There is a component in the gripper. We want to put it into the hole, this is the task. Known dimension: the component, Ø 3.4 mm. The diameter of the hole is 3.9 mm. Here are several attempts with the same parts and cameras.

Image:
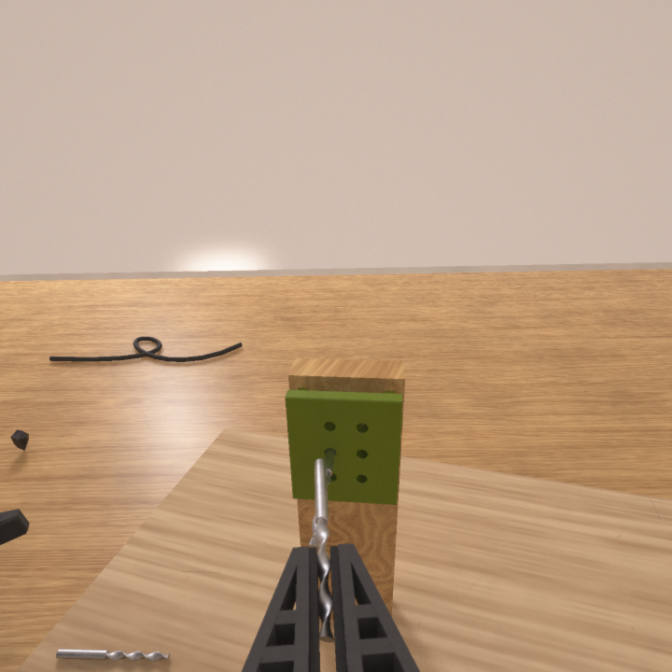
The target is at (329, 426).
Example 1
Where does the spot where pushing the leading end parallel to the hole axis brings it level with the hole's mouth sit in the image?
(326, 432)

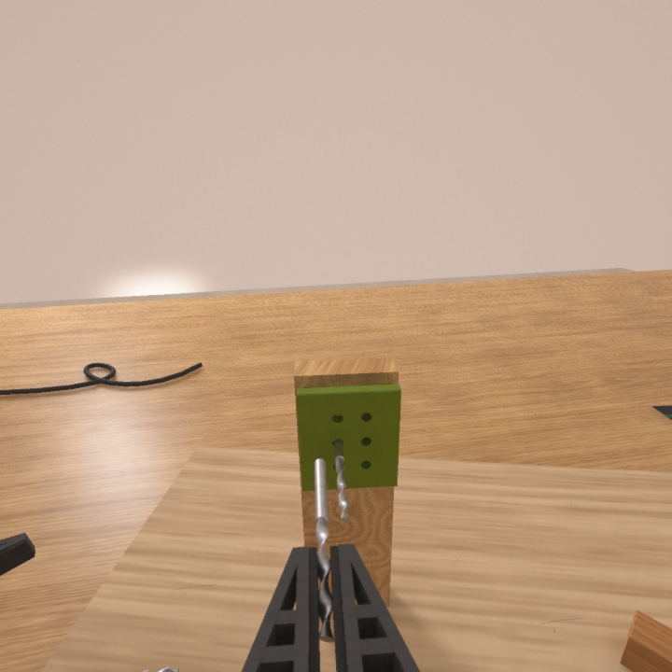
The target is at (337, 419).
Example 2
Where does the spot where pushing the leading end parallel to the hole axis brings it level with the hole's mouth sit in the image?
(318, 412)

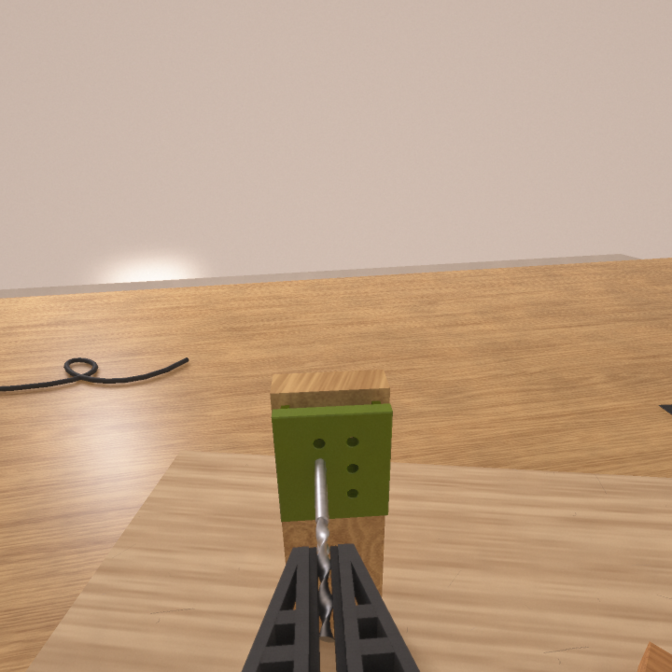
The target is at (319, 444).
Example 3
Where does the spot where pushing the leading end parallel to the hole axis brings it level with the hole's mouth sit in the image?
(319, 444)

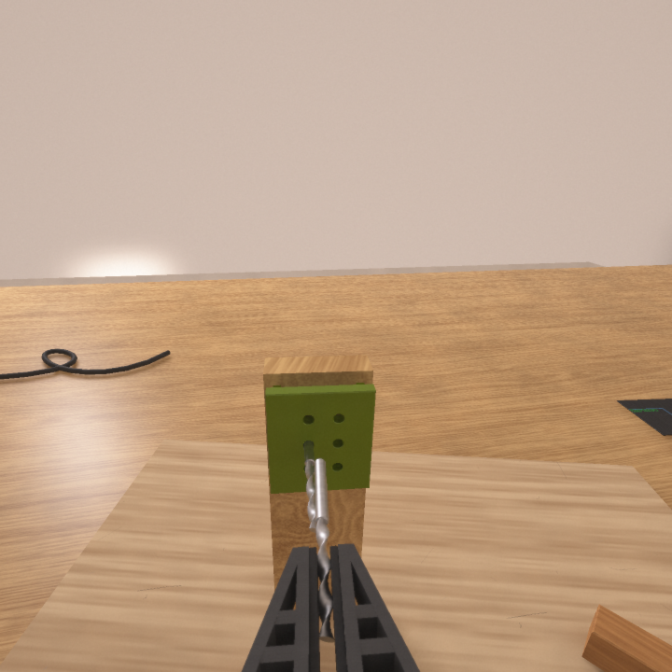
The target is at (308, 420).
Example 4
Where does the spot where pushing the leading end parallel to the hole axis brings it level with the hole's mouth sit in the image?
(315, 419)

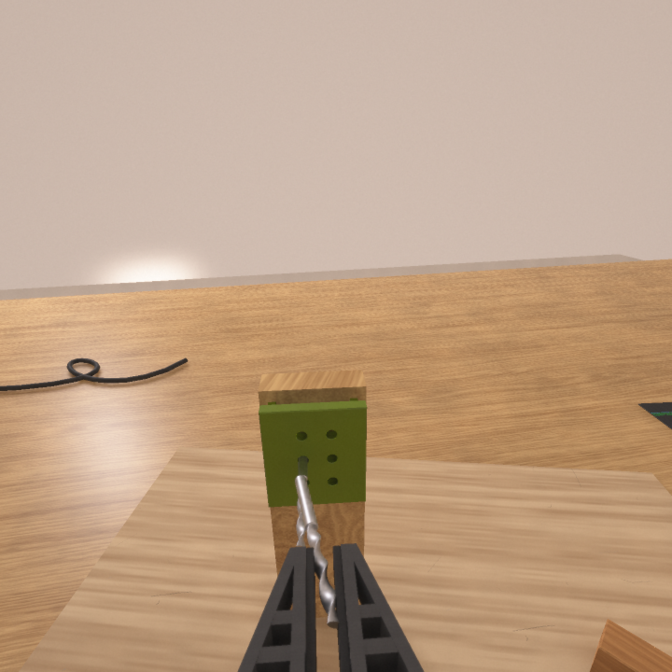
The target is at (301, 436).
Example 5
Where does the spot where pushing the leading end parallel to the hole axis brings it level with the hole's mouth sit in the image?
(301, 432)

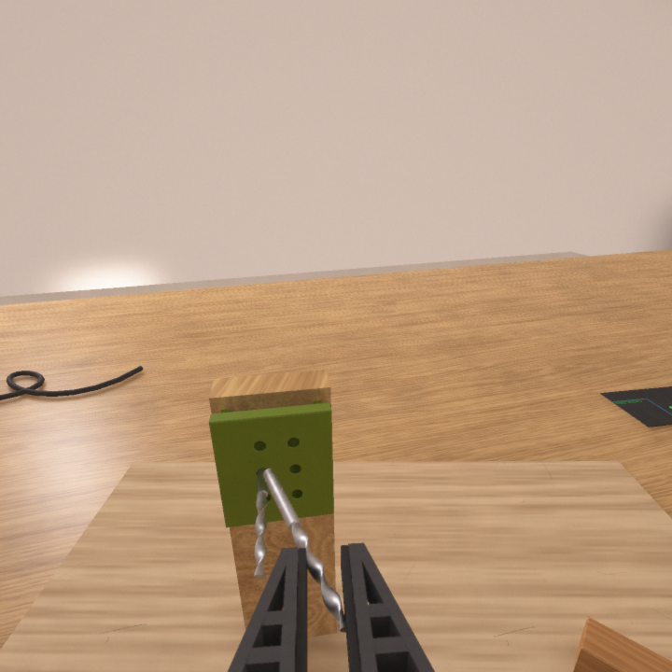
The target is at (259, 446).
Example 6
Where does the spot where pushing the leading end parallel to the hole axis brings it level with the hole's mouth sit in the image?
(268, 446)
